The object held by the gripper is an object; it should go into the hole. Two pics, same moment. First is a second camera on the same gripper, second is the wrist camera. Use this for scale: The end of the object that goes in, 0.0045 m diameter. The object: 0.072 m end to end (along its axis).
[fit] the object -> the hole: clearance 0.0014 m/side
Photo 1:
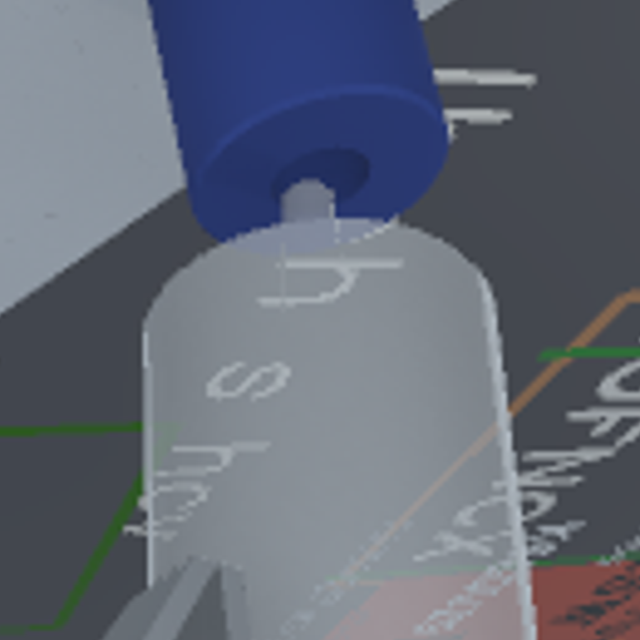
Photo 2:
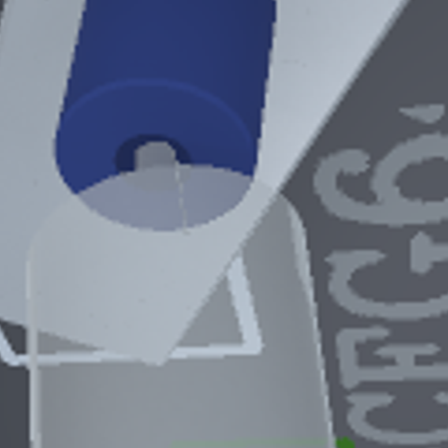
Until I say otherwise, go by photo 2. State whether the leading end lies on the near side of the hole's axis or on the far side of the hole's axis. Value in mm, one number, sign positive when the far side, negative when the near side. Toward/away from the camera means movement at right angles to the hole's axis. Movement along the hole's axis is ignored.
-1.5
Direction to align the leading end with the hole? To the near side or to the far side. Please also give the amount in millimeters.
Far side, 1.5 mm
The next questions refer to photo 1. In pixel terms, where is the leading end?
(307, 199)
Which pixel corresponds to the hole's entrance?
(320, 180)
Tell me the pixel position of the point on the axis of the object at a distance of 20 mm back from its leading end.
(324, 441)
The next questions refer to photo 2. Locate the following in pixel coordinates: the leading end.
(155, 156)
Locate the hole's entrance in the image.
(153, 163)
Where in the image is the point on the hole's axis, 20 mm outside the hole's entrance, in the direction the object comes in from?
(121, 344)
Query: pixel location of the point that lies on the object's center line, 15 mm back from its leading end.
(166, 294)
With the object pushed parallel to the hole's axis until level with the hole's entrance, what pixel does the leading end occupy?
(156, 152)
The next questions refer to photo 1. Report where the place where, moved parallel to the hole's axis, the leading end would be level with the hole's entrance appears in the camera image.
(306, 192)
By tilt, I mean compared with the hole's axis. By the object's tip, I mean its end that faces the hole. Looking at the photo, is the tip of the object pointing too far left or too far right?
It's pointing too far right.
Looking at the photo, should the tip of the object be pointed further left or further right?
It should be pointed further left.
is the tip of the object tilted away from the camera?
yes
